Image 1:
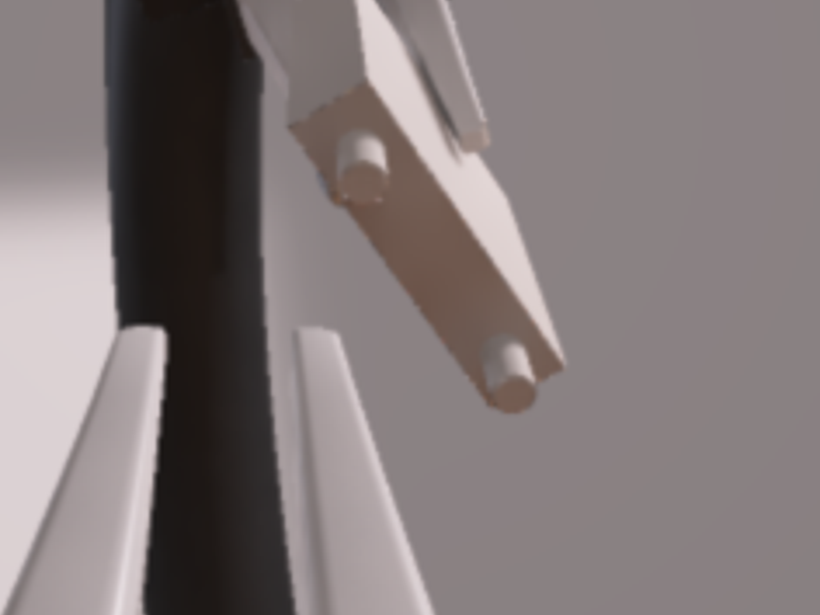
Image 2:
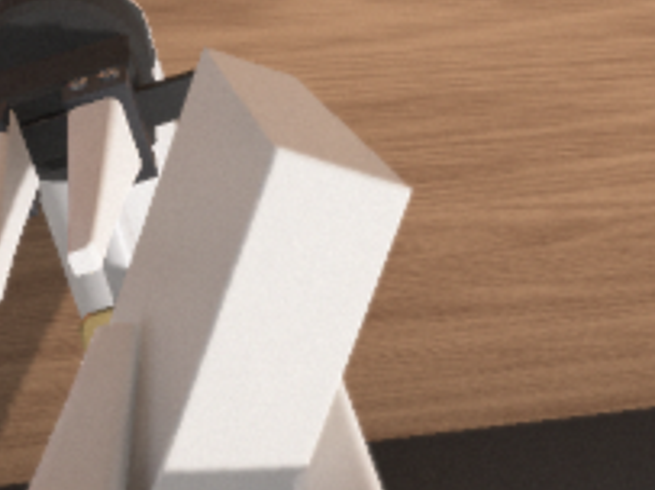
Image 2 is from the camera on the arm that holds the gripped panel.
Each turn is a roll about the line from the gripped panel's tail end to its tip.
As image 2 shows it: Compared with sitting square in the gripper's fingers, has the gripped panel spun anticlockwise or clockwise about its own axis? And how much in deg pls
Clockwise, 18 degrees
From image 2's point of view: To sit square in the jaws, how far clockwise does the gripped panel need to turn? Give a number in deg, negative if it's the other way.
-18
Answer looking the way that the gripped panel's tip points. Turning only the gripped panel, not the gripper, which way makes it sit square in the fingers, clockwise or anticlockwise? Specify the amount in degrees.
Anticlockwise, 18 degrees
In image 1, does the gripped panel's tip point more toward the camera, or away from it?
Toward
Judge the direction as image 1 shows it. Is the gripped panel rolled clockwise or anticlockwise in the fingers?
Anticlockwise
